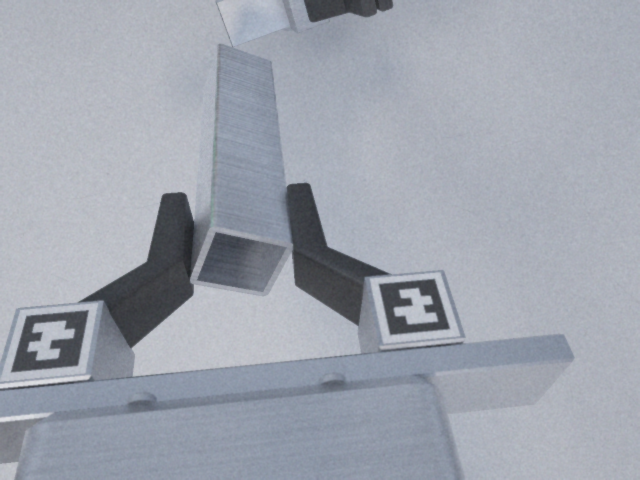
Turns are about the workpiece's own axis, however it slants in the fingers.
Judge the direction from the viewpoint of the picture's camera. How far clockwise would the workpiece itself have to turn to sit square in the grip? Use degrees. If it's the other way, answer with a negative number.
-24
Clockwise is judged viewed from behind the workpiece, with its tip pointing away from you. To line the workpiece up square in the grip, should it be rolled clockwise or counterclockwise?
Counterclockwise
